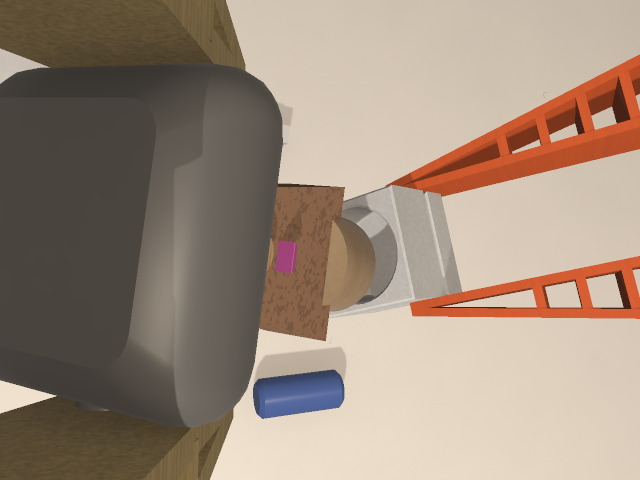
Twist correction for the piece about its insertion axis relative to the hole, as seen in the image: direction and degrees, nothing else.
counterclockwise 19°
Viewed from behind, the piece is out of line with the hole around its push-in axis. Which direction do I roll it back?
Counterclockwise
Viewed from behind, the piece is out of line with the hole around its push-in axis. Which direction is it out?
Clockwise
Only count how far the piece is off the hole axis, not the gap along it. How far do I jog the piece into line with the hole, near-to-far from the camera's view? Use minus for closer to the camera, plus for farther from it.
-1.8 mm
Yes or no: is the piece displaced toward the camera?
No
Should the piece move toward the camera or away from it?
toward
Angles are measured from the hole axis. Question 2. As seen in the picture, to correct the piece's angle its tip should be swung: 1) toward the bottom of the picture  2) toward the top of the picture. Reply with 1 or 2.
2
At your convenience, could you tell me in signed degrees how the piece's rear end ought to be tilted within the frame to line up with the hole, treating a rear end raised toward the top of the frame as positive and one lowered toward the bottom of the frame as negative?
-4°
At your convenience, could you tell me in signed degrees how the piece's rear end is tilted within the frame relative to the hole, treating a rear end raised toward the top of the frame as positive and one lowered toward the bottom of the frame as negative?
+4°
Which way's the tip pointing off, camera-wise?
Away from the camera.
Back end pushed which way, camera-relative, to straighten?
Away from the camera.
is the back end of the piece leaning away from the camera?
no
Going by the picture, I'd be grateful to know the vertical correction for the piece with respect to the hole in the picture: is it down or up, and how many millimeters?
Up, 1.9 mm
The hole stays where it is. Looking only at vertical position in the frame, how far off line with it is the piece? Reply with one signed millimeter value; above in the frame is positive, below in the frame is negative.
-1.9 mm
